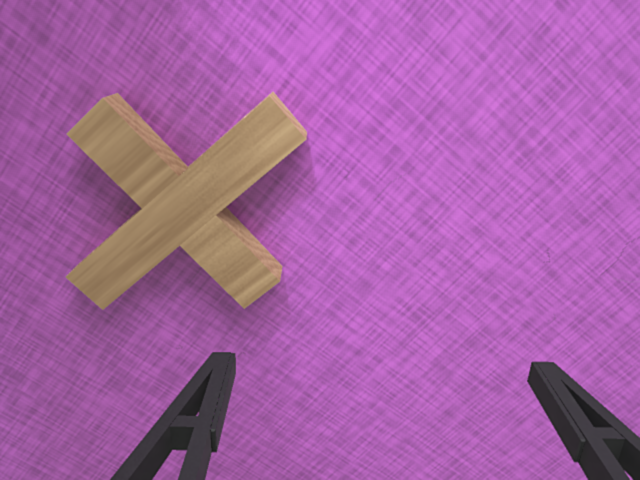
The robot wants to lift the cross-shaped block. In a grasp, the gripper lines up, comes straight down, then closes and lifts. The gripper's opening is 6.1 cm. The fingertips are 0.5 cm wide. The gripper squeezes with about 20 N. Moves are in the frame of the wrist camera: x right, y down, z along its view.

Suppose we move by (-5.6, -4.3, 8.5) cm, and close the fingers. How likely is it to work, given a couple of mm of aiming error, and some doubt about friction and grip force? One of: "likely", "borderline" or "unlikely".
likely

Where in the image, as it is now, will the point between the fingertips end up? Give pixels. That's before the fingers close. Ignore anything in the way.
(204, 195)

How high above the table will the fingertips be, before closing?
0.4 cm

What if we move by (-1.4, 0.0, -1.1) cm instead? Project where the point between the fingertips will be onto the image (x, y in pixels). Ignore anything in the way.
(315, 383)

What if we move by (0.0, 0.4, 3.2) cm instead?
(368, 353)

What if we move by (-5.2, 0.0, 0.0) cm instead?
(130, 366)

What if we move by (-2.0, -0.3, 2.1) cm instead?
(291, 335)
